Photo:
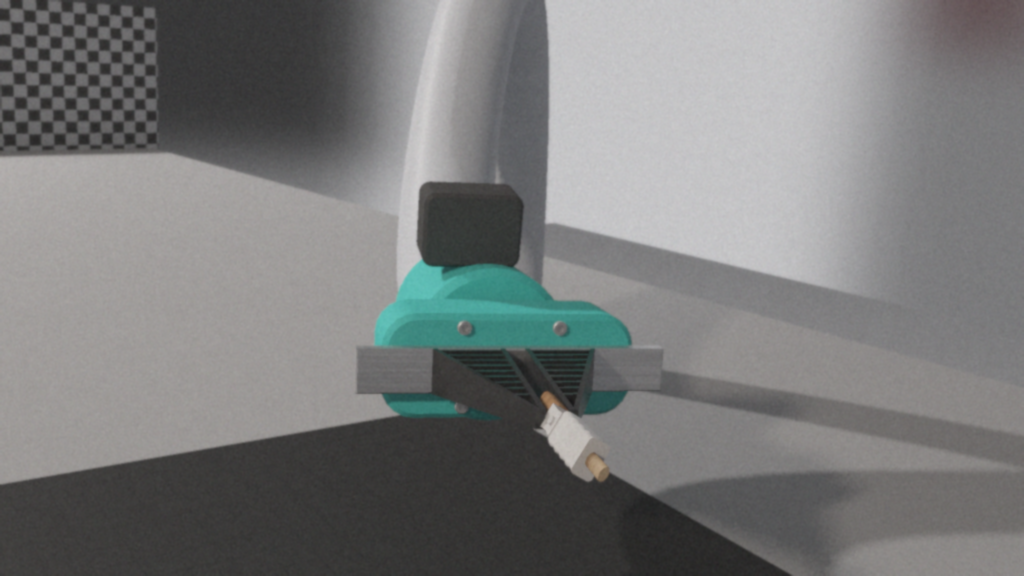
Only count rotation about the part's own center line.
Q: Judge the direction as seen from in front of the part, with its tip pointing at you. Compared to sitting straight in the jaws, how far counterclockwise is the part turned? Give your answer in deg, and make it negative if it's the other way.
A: -30
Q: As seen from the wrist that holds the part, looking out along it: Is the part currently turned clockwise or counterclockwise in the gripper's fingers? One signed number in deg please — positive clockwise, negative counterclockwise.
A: -30
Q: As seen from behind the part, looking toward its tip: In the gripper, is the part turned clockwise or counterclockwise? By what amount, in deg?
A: counterclockwise, 30°
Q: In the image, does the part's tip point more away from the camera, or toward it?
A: toward
